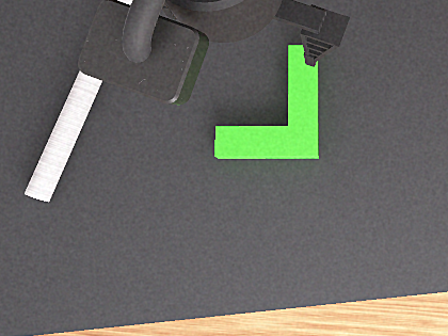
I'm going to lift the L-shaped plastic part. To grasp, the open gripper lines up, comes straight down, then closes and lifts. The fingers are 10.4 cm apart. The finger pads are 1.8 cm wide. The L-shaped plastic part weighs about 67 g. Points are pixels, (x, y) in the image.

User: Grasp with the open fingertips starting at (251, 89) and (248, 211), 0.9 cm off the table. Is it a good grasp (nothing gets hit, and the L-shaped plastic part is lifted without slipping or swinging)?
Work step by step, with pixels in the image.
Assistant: Way in: clear.
The fingers overlap it by 1.0 cm from their tips.
Width at the pads: 2.6 cm
Once gripped, the pads press on it head-on.
Weight: about 67 g
Center of mass: (284, 117), 3.6 cm horizontally from the middle of where it's gripped
The pads can hold that.
Answer: Yes.
